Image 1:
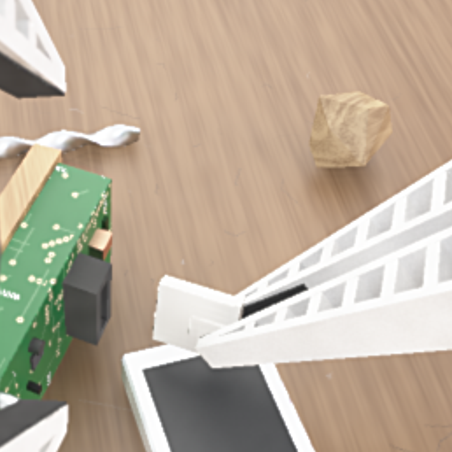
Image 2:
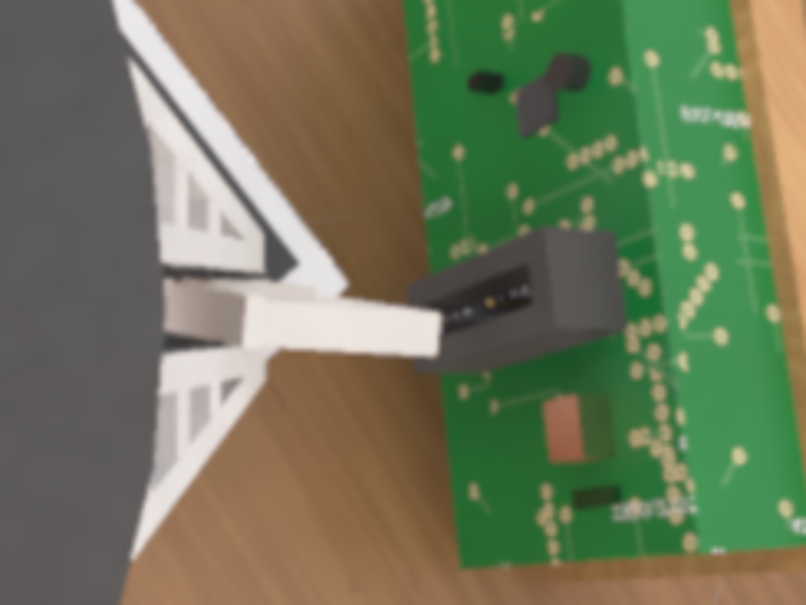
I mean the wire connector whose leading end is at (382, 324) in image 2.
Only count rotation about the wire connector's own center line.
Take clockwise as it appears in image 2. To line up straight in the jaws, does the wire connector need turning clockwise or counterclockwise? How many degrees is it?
counterclockwise, 5°
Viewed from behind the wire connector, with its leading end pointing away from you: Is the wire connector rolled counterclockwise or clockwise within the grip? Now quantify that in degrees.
clockwise, 5°
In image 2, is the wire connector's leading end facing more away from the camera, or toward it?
away
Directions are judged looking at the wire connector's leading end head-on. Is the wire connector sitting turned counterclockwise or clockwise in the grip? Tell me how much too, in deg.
counterclockwise, 5°
